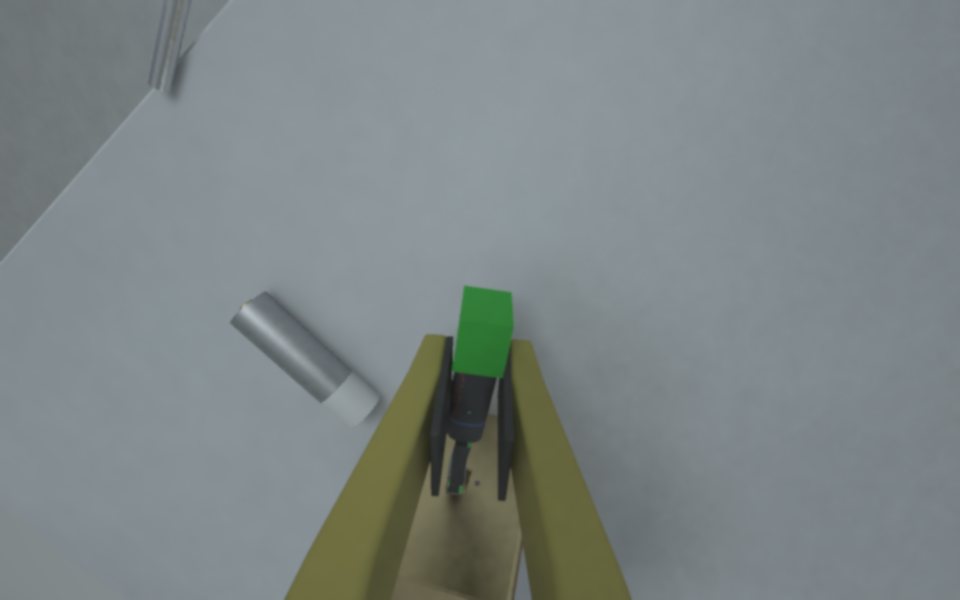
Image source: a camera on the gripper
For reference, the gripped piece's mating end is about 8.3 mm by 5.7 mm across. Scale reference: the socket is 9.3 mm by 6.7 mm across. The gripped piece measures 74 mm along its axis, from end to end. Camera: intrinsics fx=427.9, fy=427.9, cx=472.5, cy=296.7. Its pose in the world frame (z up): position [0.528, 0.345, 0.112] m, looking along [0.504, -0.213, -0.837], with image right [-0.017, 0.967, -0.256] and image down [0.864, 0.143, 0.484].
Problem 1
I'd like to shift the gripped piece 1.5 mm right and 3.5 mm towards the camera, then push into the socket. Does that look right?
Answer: Not yet. That move goes the wrong way. Swing the gripped piece's back end 7° left, pivoting on its tip. Roll it 12° clockwise, as seen from its back end. Shift the gripped piece 1.5 mm right and 3.5 mm away from the camera. Then slide it straight in.
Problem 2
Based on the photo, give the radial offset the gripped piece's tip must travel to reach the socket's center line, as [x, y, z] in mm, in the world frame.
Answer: [0.0, 0.4, -3.7]
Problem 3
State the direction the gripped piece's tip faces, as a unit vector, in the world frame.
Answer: [0.99, -0.12, 0.01]
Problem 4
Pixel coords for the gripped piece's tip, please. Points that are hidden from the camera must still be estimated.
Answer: [454, 484]
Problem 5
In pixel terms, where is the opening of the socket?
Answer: [458, 479]
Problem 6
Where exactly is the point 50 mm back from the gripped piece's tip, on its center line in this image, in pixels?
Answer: [474, 374]
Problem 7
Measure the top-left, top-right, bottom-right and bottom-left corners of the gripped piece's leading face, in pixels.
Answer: [448, 473], [463, 475], [461, 495], [445, 493]
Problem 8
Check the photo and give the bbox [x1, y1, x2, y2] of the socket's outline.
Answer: [445, 466, 471, 492]
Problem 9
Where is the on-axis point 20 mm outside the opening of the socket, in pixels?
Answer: [458, 439]
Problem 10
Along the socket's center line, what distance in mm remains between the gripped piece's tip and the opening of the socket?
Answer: 2.1 mm
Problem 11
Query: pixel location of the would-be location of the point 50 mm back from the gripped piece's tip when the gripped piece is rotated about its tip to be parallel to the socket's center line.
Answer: [453, 370]
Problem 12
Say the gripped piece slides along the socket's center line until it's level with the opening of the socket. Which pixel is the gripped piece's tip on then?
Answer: [454, 487]
